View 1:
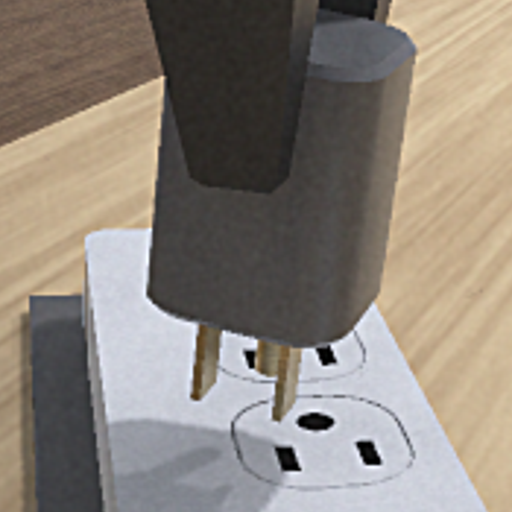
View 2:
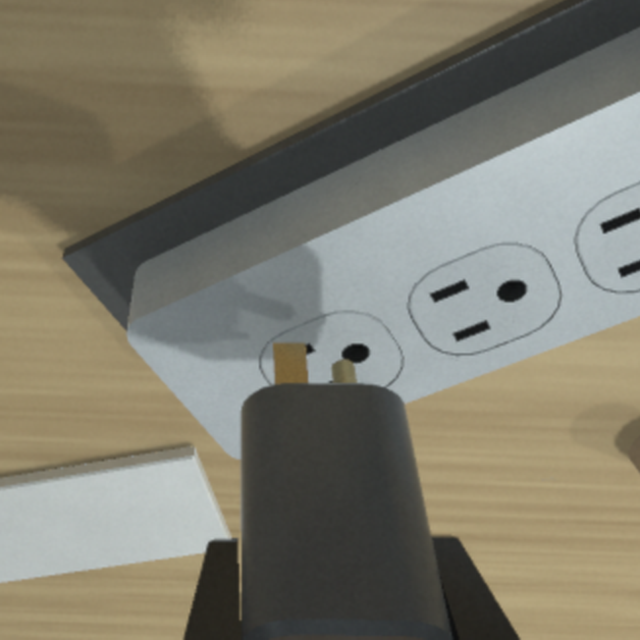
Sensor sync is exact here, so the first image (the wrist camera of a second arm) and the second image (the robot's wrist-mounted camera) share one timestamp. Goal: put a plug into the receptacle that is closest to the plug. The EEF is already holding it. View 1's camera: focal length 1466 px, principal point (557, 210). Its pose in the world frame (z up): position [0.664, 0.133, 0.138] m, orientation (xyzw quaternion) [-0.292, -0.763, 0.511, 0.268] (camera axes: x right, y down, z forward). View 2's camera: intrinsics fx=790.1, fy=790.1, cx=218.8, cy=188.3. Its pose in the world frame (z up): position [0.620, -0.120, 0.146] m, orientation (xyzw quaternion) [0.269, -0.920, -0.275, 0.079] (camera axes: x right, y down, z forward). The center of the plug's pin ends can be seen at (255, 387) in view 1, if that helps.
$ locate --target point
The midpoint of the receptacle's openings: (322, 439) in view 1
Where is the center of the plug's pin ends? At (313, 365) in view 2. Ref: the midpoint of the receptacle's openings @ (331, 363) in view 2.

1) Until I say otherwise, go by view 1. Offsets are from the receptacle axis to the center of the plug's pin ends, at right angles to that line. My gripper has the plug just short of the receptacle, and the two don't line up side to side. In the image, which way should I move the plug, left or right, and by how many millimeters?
Right, 10.7 mm
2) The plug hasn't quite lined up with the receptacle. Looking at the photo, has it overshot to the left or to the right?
It has overshot to the left.
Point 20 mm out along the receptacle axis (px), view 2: (343, 437)
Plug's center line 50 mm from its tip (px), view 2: (338, 626)
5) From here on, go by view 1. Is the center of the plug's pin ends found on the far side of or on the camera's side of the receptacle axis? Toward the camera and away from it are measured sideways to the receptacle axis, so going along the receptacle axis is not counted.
Camera's side
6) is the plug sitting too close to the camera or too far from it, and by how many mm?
too close to the camera, 2.0 mm
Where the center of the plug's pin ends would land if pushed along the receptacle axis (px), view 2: (308, 331)
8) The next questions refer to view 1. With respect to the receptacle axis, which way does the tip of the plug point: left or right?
Left
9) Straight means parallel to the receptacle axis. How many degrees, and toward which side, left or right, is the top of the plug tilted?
4 degrees, right
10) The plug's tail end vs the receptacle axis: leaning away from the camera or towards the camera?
Towards
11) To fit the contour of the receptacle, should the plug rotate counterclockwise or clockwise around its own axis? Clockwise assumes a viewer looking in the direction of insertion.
Counterclockwise
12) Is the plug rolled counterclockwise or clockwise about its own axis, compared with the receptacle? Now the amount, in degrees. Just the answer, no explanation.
Clockwise, 29°
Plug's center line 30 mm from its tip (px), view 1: (277, 208)
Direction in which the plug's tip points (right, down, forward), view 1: [-0.18, 0.92, 0.36]
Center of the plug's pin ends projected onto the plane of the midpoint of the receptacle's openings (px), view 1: (253, 443)
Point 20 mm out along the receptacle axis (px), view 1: (329, 324)
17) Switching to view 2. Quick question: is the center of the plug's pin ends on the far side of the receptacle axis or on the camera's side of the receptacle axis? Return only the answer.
Camera's side
